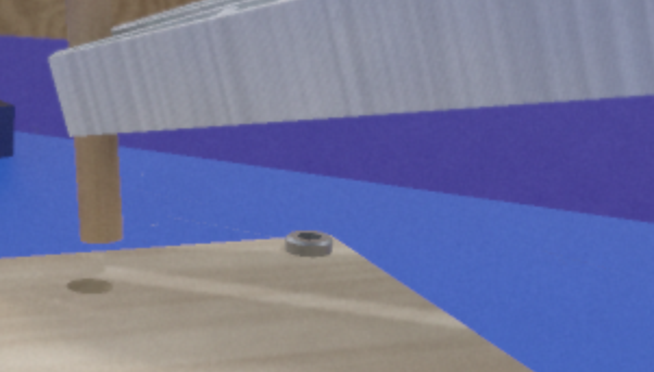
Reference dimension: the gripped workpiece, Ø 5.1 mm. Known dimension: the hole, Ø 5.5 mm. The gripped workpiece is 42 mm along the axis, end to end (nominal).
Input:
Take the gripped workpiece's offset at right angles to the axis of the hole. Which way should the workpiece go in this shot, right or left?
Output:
It should go left.
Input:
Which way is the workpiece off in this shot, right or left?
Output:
It's off to the right.
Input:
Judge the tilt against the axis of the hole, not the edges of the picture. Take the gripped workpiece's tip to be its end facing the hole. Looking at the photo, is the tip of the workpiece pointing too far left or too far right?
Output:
It's pointing too far right.
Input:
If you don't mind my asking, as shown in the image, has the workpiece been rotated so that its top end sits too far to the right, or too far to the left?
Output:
Its top end sits 4.8° too far to the left.
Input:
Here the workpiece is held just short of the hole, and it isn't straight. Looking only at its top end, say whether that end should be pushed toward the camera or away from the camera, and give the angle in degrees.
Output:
Toward the camera, 3.1°
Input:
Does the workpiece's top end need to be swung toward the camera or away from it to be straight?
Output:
The top end needs to be swung toward the camera.
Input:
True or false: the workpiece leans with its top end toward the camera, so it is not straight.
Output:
False
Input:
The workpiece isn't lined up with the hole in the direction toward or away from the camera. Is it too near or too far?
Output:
Too far
